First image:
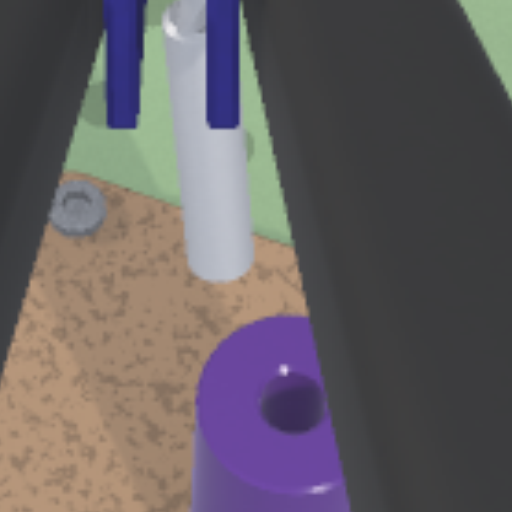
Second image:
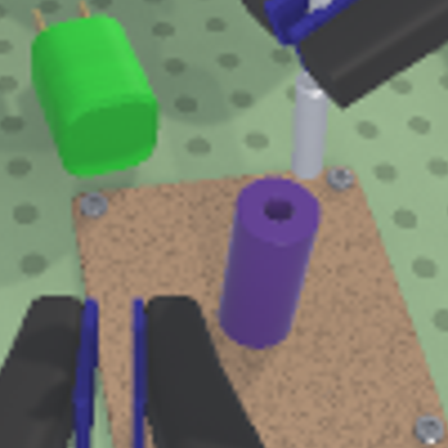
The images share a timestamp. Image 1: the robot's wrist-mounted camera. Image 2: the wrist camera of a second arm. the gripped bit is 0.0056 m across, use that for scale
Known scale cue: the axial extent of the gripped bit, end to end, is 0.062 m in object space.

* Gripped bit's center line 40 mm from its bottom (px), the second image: (316, 32)
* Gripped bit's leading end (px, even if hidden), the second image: (306, 167)
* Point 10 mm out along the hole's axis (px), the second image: (285, 175)
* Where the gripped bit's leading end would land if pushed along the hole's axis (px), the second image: (290, 236)

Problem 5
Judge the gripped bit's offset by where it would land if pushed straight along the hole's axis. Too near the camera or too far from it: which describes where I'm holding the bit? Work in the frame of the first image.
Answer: Too far from it.

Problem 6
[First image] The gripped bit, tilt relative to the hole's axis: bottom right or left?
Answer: Right
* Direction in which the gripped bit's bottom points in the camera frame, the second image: [0.10, 0.39, 0.91]
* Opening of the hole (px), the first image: (293, 400)
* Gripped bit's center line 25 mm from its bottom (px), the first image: (200, 39)
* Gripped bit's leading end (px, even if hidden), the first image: (221, 261)
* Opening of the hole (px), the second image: (278, 208)

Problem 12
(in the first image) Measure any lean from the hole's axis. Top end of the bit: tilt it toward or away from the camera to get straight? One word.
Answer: toward
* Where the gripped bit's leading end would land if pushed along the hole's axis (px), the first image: (214, 377)
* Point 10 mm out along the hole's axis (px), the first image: (299, 346)

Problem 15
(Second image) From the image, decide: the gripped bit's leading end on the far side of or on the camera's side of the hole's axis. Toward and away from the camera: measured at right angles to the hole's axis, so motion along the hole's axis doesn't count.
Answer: Camera's side

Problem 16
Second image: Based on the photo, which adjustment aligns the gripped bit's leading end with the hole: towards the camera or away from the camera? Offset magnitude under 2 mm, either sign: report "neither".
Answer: Away
